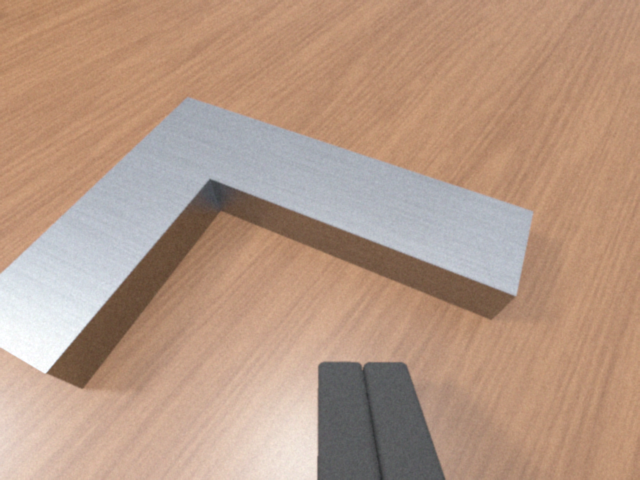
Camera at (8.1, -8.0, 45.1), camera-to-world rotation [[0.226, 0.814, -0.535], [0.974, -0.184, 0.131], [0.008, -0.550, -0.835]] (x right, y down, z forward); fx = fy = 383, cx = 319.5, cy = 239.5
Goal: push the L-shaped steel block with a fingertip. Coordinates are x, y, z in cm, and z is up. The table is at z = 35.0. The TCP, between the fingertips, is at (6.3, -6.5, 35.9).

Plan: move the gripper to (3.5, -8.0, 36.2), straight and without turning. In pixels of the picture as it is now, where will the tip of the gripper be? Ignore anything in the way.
(273, 286)

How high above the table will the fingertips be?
1.2 cm

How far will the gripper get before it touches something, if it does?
All the way
